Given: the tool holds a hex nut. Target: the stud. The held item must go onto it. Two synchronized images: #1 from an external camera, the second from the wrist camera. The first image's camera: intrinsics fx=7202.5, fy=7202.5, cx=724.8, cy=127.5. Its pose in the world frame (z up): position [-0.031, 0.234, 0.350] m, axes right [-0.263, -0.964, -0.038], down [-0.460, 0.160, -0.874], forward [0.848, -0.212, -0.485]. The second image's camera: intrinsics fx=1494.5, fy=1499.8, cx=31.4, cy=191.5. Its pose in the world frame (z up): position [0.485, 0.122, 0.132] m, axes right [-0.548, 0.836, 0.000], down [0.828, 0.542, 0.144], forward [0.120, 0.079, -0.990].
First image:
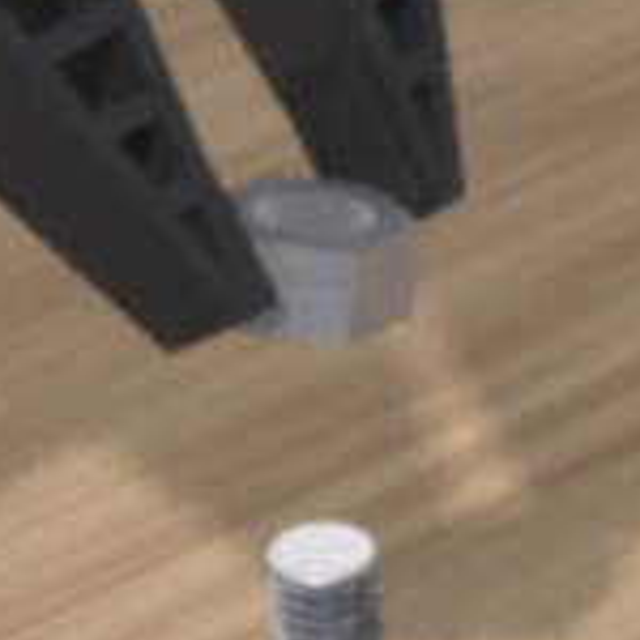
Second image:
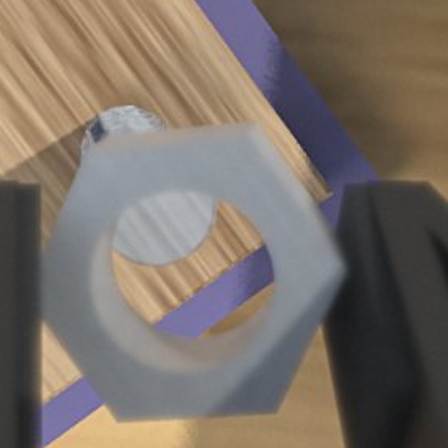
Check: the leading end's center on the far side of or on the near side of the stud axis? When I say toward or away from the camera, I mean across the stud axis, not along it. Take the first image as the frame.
Near side
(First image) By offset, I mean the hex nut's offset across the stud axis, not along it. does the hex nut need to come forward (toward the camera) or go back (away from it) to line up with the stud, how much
back, 1.0 mm
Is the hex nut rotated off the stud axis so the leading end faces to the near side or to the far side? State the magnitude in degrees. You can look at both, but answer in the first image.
7.9 degrees to the near side
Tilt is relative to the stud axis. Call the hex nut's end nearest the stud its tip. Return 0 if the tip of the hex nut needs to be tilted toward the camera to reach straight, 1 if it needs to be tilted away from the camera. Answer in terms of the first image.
1
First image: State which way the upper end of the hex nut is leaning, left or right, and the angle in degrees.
Right, 7.9 degrees
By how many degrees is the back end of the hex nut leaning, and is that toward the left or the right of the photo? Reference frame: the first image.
7.9°, toward the right.
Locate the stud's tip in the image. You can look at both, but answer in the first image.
(320, 551)
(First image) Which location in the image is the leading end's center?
(306, 306)
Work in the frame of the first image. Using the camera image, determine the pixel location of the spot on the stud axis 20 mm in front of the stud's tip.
(305, 354)
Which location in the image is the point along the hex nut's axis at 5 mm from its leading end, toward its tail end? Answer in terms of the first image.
(310, 251)
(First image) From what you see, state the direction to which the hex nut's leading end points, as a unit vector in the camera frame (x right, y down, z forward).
[-0.09, 0.93, 0.35]
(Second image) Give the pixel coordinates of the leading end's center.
(194, 254)
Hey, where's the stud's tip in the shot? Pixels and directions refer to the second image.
(155, 207)
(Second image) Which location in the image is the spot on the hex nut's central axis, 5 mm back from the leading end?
(187, 270)
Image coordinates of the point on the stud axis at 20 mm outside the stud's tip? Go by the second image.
(180, 254)
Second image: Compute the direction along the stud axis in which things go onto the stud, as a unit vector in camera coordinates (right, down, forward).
[0.00, -0.14, 0.99]
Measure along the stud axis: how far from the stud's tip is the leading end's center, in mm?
25.4 mm
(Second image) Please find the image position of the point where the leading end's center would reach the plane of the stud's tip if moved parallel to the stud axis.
(160, 195)
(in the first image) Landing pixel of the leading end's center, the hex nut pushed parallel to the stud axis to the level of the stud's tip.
(326, 556)
